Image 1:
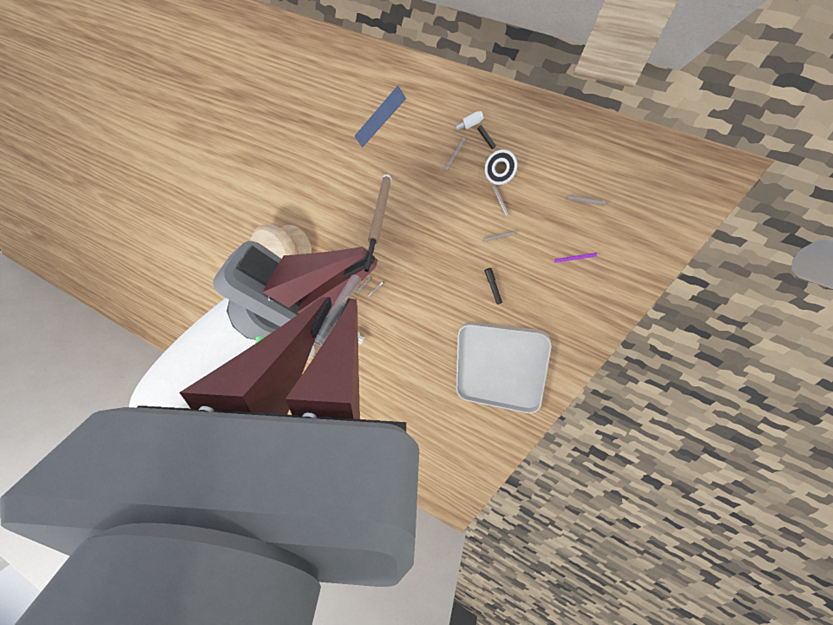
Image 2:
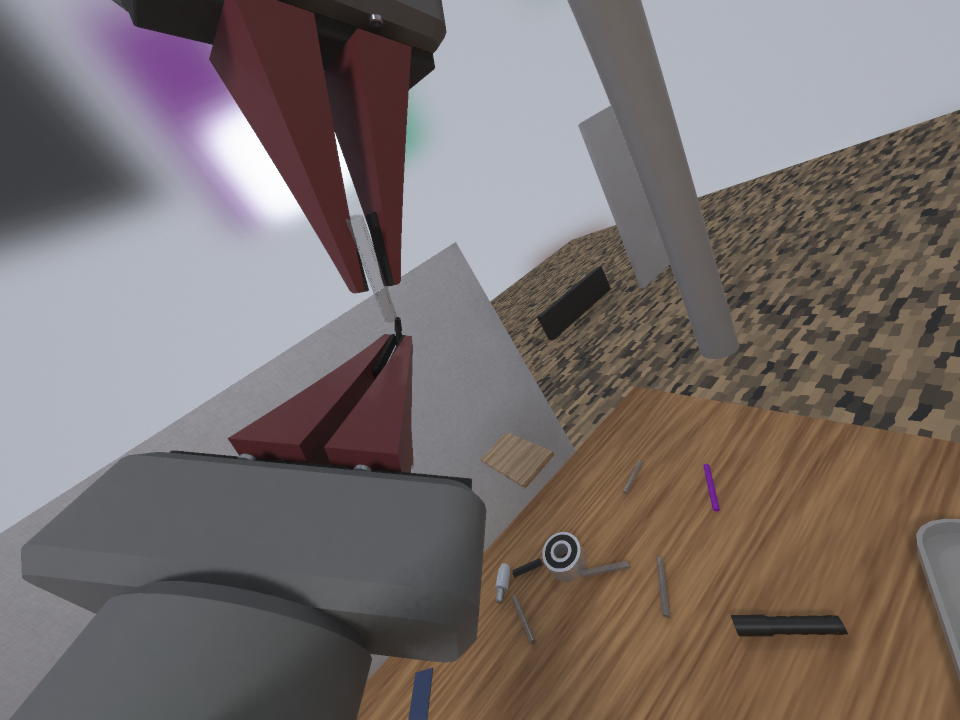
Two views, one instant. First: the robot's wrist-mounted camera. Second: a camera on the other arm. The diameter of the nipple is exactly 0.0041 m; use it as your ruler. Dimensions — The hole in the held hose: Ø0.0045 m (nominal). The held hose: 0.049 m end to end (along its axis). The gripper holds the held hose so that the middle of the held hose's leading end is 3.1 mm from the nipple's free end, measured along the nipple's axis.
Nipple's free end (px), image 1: (366, 270)
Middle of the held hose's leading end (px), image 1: (356, 277)
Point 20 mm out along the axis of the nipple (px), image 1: (361, 294)
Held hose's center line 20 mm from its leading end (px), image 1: (341, 302)
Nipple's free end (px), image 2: (397, 318)
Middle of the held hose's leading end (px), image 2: (390, 318)
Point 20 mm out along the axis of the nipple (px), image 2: (394, 280)
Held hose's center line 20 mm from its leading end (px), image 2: (377, 283)
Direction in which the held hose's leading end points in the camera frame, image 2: [0.09, 0.70, 0.71]
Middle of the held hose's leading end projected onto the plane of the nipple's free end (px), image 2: (391, 324)
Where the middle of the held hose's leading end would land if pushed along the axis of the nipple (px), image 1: (357, 274)
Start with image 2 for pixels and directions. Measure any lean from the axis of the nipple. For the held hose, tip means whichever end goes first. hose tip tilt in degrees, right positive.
12
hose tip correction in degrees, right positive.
-12
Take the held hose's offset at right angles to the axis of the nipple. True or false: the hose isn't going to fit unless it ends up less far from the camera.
False
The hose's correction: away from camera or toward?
Away from the camera.
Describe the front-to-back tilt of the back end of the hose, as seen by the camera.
Leaning toward the camera
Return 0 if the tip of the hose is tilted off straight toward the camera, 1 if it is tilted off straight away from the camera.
1
